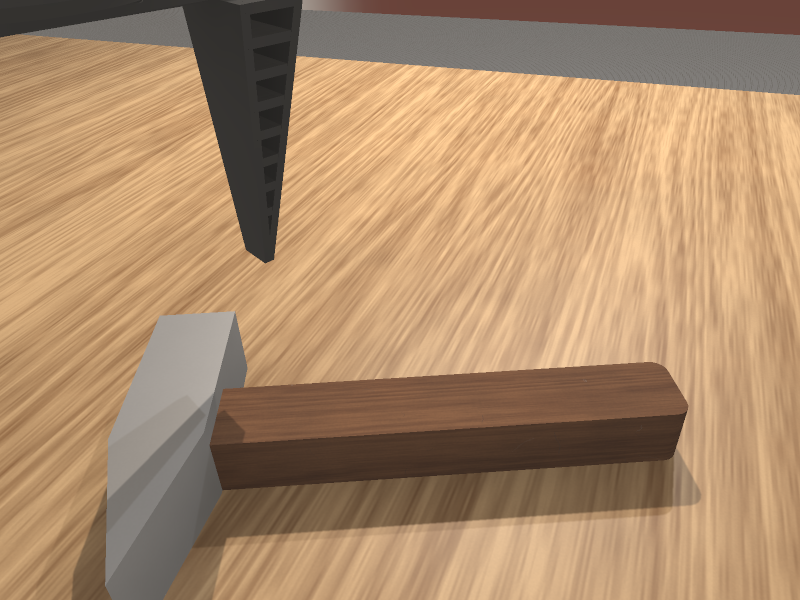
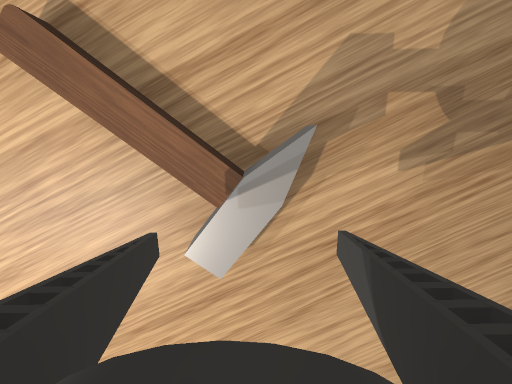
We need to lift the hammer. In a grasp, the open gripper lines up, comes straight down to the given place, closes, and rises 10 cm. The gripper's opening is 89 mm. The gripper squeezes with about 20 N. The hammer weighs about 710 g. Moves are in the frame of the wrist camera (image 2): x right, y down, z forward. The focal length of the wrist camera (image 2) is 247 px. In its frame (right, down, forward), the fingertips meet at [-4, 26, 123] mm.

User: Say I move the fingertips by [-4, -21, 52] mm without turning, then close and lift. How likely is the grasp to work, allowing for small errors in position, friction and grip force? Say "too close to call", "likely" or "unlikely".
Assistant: too close to call

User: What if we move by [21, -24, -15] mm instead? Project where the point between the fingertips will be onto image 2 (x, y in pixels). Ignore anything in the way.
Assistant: [294, 196]

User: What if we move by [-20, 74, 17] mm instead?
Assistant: [213, 368]
